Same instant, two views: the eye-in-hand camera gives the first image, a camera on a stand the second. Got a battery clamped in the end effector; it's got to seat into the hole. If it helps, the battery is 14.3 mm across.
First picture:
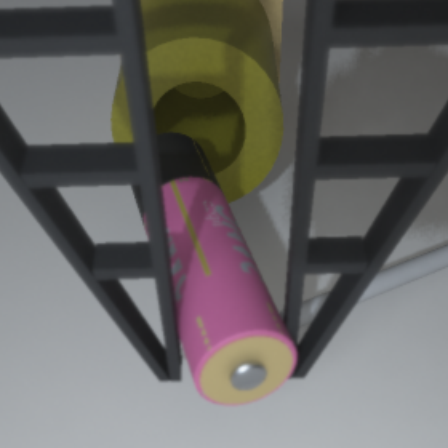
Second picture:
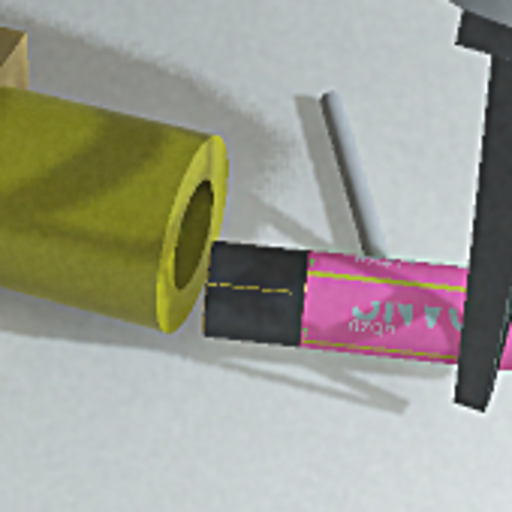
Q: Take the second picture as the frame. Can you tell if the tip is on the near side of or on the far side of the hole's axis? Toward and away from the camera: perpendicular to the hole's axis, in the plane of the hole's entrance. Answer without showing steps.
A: near side
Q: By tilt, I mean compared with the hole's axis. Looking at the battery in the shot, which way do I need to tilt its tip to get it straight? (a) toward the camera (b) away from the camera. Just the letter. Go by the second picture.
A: b
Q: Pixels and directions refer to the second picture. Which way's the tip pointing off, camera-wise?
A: Toward the camera.
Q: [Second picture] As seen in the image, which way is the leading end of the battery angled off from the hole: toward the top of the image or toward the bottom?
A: bottom
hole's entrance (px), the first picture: (197, 132)
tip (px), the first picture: (168, 170)
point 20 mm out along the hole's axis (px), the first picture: (195, 195)
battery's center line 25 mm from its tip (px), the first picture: (201, 256)
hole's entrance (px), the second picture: (193, 234)
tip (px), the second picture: (206, 288)
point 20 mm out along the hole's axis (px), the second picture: (323, 268)
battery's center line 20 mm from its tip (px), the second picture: (344, 303)
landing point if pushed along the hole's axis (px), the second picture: (180, 281)
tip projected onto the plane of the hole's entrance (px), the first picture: (169, 158)
